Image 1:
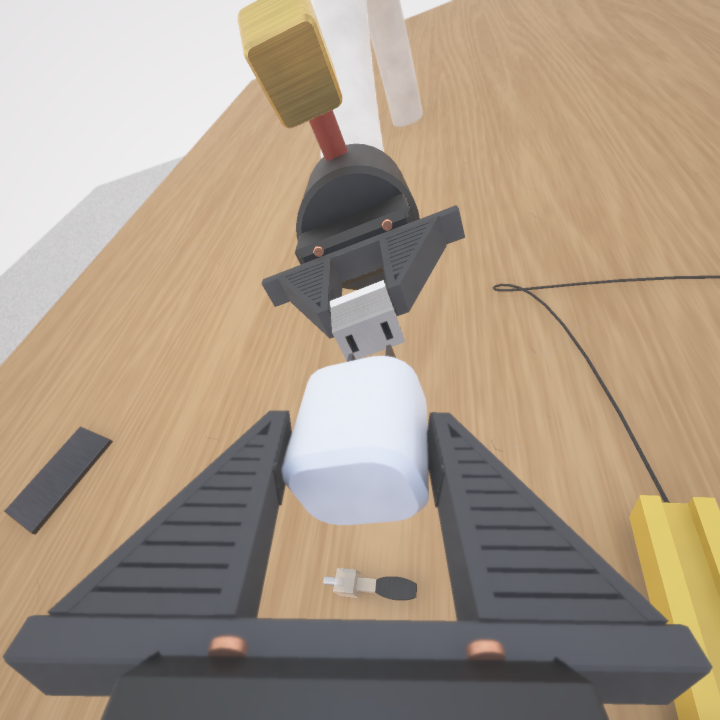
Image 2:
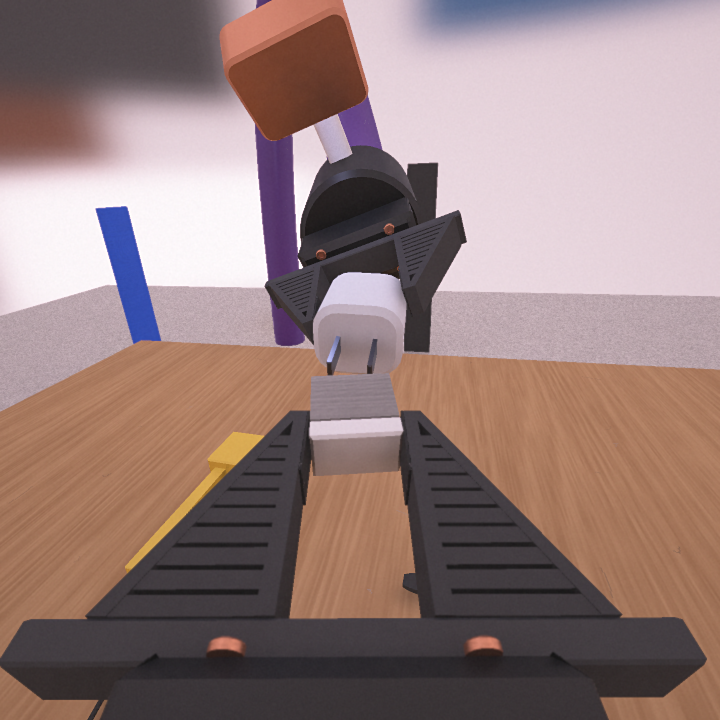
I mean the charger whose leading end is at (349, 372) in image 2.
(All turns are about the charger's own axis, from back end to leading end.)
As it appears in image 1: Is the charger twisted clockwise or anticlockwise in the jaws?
anticlockwise
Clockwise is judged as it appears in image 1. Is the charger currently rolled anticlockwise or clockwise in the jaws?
anticlockwise
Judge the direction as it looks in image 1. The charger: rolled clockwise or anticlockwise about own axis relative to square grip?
anticlockwise
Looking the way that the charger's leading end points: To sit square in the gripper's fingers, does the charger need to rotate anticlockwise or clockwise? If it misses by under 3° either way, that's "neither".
clockwise
